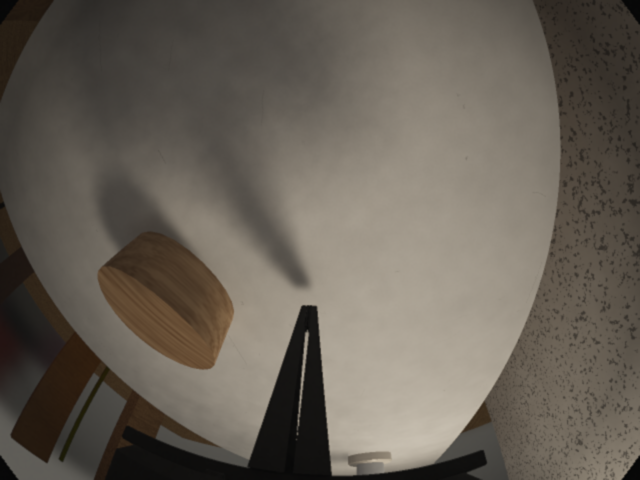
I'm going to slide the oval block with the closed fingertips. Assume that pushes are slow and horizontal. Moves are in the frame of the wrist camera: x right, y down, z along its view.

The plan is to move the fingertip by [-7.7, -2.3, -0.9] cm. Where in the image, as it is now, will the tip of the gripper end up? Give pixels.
[167, 261]

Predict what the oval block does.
It slides, and turns counterclockwise by about 30° (seen from above).

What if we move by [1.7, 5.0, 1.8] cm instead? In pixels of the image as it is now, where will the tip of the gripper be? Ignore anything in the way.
[337, 372]

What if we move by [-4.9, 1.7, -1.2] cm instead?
[215, 340]

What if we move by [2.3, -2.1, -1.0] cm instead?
[358, 270]
